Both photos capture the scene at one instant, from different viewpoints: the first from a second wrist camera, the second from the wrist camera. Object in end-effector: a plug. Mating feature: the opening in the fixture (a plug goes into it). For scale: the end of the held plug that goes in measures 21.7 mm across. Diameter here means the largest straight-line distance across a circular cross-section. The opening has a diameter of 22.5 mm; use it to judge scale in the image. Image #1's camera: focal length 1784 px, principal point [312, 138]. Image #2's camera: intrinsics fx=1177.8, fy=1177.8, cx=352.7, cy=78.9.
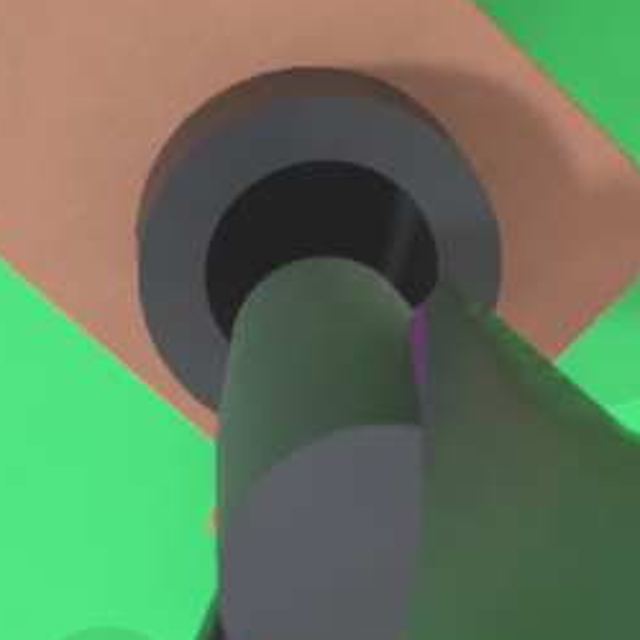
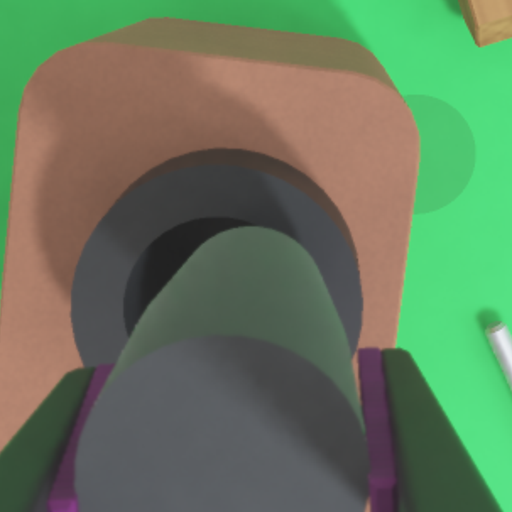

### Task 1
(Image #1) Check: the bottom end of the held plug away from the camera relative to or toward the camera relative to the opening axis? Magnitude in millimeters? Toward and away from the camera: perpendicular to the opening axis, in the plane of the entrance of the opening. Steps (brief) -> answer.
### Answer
Image #1: tip at [322, 342], opening at [322, 273]
Image #2: tip at [251, 297], opening at [217, 308]
Let g be the gap along the axis, d the offset away from image #1's camera, and s the offset to the right in image #1
s ≈ -1.9 mm
In image #1 it looks 6.2 mm out along the axis: 0.35 g + 0.94 d + 0.02 s = 6.2
In image #2 it looks -2.2 mm out along the axis: 0.3 g - 0.9 d - 0.32 s = -2.2
Solving: g = 5.0 mm, d = 4.8 mm
So: Away, 4.8 mm
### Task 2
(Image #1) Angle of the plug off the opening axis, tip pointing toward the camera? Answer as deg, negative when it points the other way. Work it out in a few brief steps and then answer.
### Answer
Tip at [322, 342]
30 mm back along its center line: [357, 482]
If it were straight, that would be at [365, 484]
The difference has a component of 5.0 px toward the camera
At about 11.71 px/mm, that's 5.0 / 11.71 = 0.4 mm
Its tail end leans asin(0.4 / 30) = 1° that way, so its tip points away from the camera
So: -1
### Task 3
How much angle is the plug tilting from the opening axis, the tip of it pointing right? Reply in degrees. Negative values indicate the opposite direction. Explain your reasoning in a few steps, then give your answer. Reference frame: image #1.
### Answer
Tip at [322, 342]
30 mm back along its center line: [357, 482]
If it were straight, that would be at [365, 484]
The difference has a component of 6.9 px left
At about 12.9 px/mm, that's 6.9 / 12.9 = 0.5 mm
Its tail end leans asin(0.5 / 30) = 1° that way, so its tip points right
So: 1
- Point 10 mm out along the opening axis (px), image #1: [334, 309]
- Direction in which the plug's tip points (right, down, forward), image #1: [-0.08, -0.25, 0.96]
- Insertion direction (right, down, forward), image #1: [-0.11, -0.26, 0.96]
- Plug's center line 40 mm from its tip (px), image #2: [227, 447]
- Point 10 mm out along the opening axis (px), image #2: [209, 335]
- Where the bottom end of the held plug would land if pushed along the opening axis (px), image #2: [253, 285]
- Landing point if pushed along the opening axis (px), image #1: [317, 323]
